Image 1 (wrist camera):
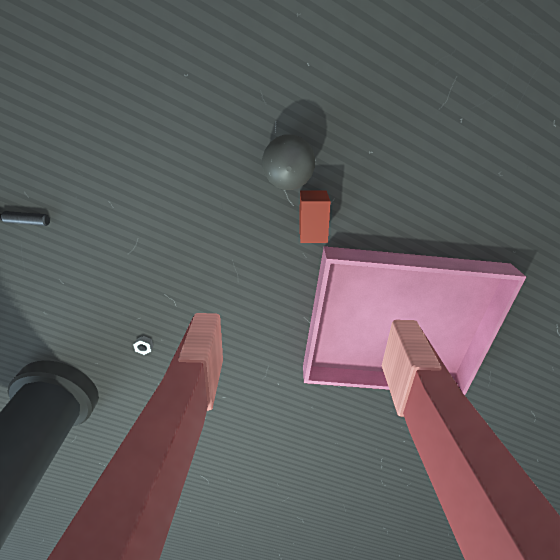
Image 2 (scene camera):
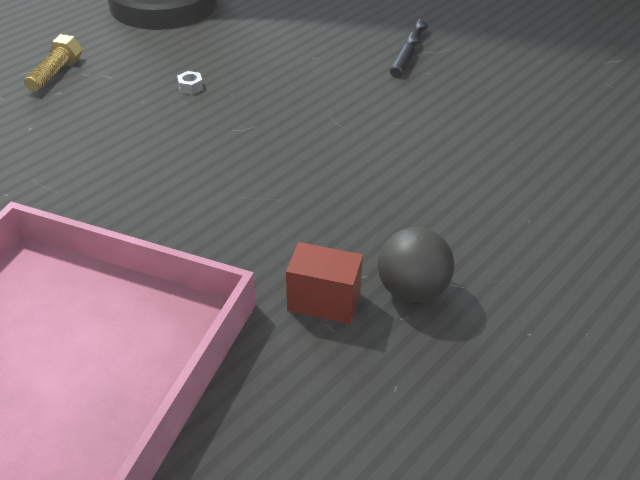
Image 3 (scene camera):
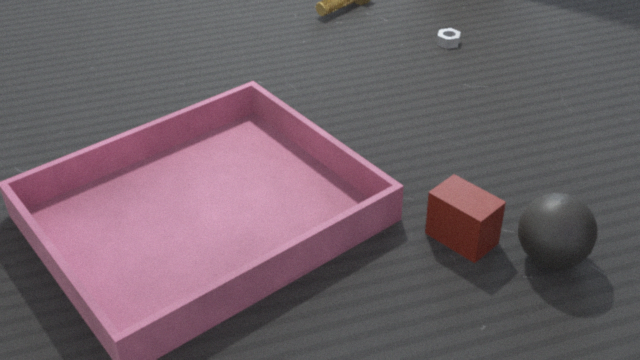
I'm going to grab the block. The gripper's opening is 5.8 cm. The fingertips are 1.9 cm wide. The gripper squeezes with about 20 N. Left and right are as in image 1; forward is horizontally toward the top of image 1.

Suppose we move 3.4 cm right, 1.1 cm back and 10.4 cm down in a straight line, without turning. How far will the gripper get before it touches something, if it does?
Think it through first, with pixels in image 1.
Path of the gripper's tip: (304, 341) to (350, 245)
Height above the table: 18.8 cm to 8.5 cm
Nothing is in the way.
Answer: All the way
